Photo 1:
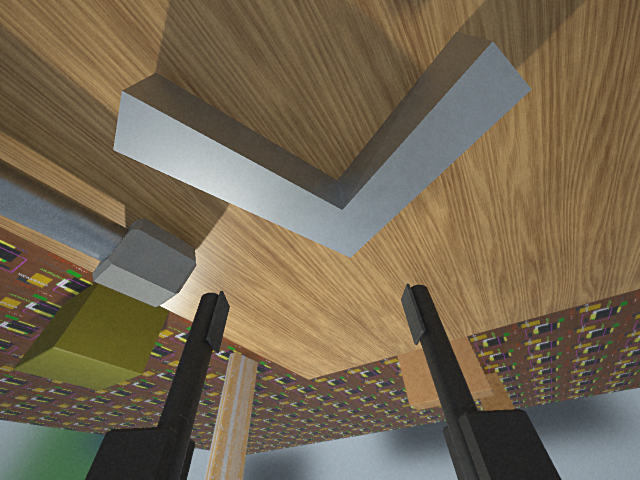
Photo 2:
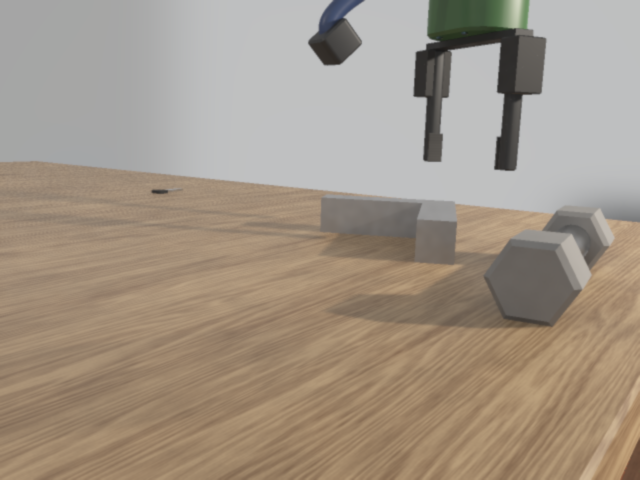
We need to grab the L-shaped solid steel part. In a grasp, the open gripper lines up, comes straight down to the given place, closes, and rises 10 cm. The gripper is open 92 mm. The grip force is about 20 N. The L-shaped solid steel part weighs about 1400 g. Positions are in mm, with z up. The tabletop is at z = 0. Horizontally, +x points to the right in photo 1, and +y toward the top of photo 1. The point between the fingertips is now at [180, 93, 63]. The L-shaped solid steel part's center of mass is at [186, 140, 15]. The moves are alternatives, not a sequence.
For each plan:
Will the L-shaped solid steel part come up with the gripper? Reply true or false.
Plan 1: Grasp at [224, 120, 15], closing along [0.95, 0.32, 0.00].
false
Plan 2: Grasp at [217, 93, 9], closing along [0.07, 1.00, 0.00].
false
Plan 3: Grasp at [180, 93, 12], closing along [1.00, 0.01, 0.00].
false
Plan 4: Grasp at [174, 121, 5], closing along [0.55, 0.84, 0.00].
true
